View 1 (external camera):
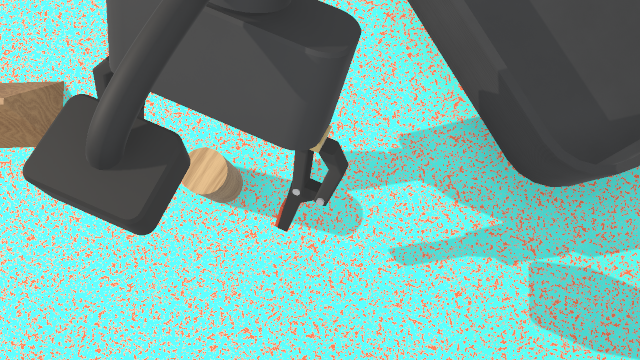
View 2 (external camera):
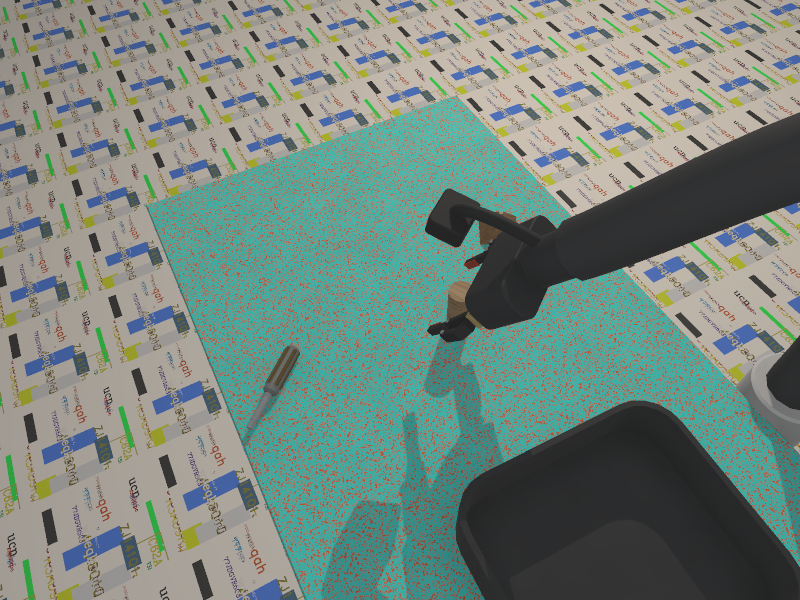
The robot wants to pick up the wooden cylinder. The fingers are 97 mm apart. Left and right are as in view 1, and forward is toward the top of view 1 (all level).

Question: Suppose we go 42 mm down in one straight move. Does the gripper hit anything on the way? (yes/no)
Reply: no
